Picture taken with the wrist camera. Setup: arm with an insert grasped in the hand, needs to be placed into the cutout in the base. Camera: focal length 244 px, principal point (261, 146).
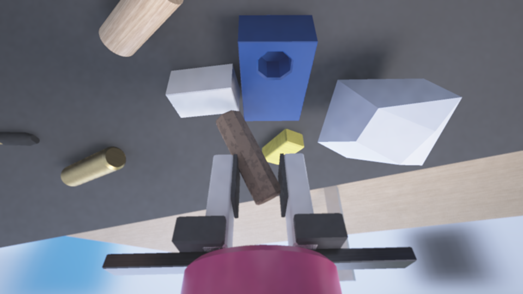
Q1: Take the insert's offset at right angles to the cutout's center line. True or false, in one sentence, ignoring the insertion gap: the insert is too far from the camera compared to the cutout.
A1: True, it is too far from the camera.
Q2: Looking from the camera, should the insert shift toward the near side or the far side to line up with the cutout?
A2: Near side
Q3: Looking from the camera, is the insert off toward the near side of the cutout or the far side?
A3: Far side
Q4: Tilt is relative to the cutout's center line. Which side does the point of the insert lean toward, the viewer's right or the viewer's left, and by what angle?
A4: The viewer's left, 26°
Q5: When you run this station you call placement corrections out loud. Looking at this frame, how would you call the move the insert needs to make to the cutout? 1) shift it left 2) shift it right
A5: 2
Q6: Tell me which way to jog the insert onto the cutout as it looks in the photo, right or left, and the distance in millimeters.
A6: Right, 27.0 millimeters
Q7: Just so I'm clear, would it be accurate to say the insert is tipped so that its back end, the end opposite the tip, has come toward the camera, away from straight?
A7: No
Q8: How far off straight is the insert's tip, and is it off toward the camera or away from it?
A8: 10°, toward the camera
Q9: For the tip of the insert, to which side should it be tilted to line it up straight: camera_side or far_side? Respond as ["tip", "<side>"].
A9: ["tip", "far_side"]
